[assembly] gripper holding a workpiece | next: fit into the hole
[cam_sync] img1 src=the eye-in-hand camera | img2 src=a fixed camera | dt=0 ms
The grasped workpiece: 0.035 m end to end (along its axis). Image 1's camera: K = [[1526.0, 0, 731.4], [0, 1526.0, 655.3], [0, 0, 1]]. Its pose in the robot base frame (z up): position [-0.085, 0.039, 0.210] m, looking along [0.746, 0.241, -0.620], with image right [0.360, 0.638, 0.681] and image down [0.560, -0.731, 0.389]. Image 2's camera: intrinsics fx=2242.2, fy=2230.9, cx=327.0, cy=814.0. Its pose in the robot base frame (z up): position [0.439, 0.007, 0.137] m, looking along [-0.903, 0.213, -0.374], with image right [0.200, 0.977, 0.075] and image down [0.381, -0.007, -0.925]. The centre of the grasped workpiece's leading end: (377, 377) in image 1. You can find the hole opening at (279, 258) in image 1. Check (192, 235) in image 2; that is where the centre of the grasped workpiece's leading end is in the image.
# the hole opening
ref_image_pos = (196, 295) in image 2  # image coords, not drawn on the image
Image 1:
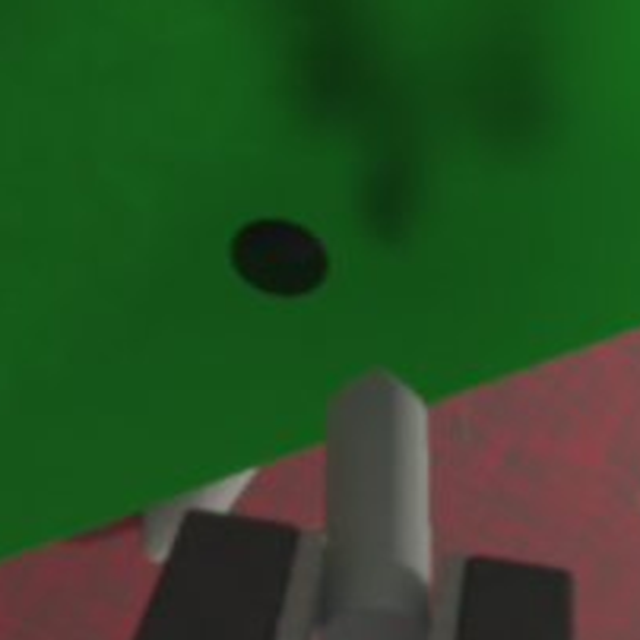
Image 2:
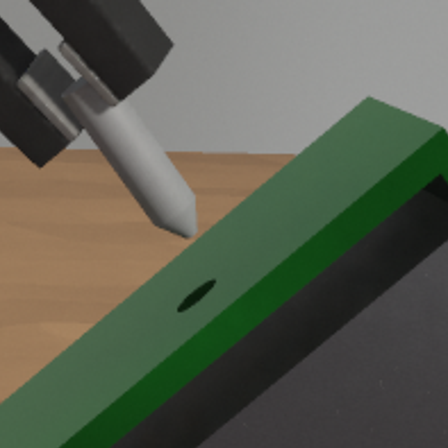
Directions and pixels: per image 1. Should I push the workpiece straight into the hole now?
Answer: Not yet. Tilt the workpiece's back end 3 degrees left, pivoting on its leading end. Shift the workpiece 11.1 mm left and 3.4 mm towards the camera. Then guide it straight in.
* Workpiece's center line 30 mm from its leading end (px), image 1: (375, 600)
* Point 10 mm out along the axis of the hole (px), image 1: (269, 320)
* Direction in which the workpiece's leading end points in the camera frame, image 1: [-0.14, -0.78, 0.61]
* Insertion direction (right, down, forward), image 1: [-0.08, -0.78, 0.62]
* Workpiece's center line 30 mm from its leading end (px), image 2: (98, 103)
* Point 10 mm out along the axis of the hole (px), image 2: (164, 256)
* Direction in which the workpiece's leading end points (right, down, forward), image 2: [0.55, 0.70, 0.45]
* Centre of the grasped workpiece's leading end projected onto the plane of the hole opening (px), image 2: (229, 282)
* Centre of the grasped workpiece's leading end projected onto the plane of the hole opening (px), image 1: (384, 304)
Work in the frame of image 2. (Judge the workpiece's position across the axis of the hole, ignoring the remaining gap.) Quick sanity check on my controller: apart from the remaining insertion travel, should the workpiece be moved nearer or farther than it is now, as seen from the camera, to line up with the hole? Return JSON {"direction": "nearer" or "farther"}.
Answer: {"direction": "farther"}
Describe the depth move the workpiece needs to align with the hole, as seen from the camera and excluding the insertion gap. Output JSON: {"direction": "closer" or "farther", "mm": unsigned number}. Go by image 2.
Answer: {"direction": "farther", "mm": 9.5}
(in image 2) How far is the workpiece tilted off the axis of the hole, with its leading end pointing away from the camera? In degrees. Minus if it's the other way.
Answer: 2
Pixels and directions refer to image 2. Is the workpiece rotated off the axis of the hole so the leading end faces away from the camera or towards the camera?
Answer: Away
